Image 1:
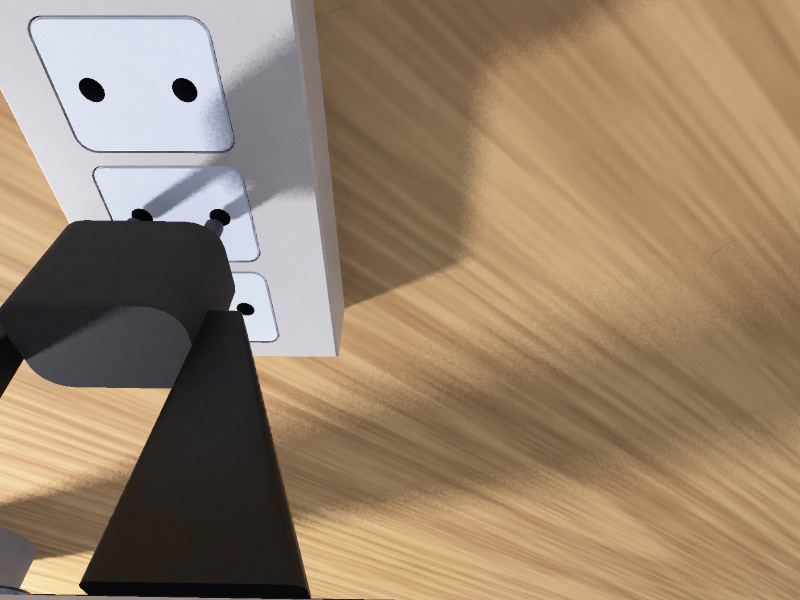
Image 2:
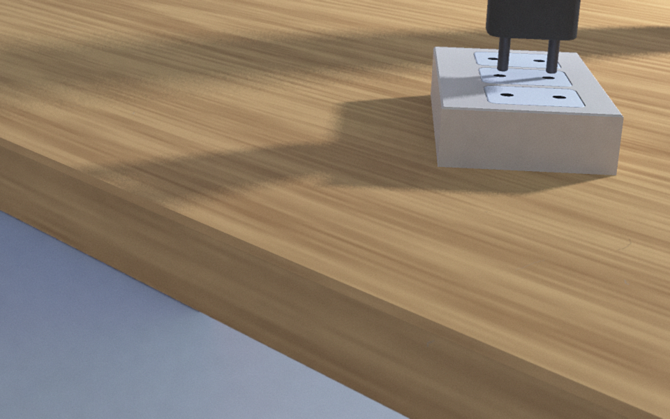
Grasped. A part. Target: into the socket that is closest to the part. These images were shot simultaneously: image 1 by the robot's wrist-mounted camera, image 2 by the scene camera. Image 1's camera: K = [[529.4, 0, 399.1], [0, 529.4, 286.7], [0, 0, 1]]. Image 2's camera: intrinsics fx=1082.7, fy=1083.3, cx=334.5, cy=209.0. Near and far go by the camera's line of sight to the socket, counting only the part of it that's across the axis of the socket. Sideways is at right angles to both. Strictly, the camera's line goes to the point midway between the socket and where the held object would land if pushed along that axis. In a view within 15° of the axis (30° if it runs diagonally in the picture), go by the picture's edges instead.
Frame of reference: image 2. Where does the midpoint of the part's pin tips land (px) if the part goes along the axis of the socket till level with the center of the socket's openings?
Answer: x=526, y=76
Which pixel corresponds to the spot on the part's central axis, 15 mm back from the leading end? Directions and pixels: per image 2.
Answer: x=530, y=33
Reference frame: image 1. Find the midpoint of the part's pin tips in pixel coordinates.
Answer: x=175, y=224
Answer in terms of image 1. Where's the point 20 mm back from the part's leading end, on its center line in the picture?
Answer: x=145, y=279
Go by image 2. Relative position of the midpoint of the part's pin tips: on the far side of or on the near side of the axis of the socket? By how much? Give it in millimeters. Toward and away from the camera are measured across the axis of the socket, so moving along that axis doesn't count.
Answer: 0.9 mm to the far side
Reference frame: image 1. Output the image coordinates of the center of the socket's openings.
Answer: x=181, y=217
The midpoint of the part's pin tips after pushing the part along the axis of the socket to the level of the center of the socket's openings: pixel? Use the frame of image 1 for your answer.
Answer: x=178, y=220
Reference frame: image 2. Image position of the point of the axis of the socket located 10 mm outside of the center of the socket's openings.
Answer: x=526, y=51
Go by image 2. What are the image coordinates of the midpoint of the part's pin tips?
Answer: x=526, y=71
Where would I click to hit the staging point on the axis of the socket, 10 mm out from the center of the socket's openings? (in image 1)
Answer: x=167, y=242
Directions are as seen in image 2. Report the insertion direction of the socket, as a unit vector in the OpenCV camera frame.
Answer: [-0.03, 0.94, 0.34]
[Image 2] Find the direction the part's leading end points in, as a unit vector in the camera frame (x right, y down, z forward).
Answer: [-0.03, 0.94, 0.34]
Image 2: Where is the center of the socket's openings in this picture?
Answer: x=524, y=76
